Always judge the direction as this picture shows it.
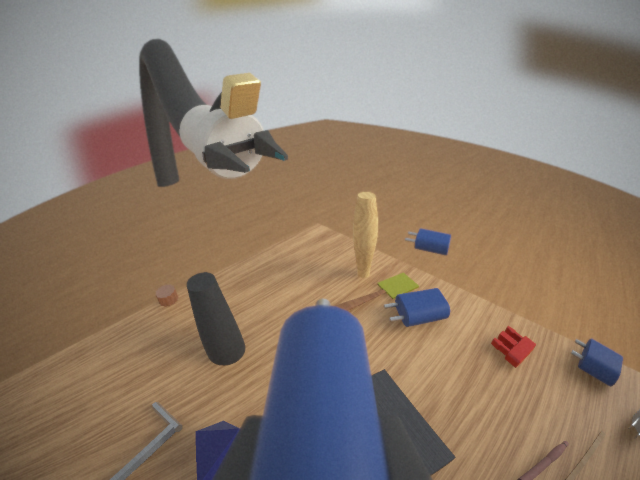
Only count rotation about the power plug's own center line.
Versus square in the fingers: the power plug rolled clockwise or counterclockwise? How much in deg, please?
2 deg counterclockwise
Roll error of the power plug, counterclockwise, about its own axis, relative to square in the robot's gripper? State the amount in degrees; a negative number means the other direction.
2
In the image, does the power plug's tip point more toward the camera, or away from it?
Away
